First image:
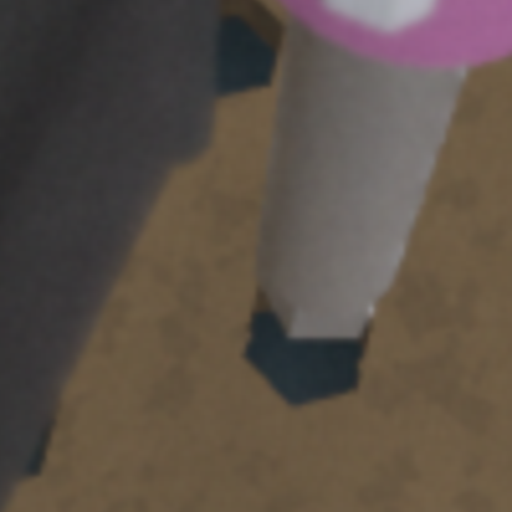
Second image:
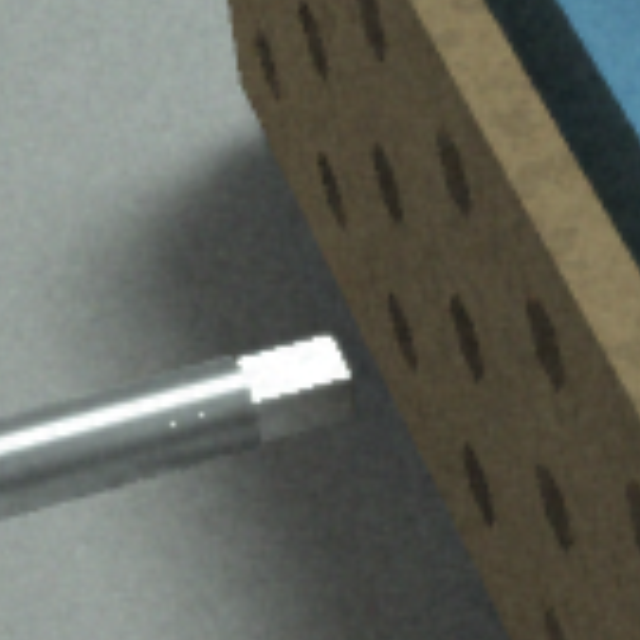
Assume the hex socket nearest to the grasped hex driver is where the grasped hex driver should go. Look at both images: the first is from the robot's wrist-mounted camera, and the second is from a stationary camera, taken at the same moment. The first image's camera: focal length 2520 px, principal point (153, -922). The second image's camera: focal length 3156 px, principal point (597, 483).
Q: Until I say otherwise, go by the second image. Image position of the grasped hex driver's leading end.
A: (340, 375)
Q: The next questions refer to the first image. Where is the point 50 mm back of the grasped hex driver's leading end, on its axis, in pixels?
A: (372, 62)
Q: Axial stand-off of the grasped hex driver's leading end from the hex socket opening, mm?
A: 12.9 mm
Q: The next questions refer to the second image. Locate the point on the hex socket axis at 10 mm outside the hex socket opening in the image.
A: (368, 367)
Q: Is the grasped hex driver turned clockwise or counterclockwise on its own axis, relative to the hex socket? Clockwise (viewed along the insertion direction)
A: Clockwise
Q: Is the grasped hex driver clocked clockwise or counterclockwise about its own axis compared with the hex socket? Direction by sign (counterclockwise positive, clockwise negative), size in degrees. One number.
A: -14
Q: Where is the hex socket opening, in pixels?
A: (466, 337)
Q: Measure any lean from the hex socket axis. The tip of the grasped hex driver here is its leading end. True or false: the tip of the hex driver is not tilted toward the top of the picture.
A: True
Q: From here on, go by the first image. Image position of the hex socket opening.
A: (307, 337)
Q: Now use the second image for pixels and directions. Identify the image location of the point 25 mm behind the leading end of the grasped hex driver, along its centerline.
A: (89, 444)
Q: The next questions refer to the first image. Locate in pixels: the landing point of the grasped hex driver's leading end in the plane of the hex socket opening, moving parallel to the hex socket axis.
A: (307, 338)
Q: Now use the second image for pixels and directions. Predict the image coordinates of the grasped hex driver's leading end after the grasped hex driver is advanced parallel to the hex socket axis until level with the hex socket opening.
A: (466, 336)
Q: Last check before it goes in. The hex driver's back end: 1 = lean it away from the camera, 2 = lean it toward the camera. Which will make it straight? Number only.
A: 1
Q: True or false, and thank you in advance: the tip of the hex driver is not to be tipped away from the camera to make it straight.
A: True
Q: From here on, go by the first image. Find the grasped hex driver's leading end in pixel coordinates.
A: (321, 274)
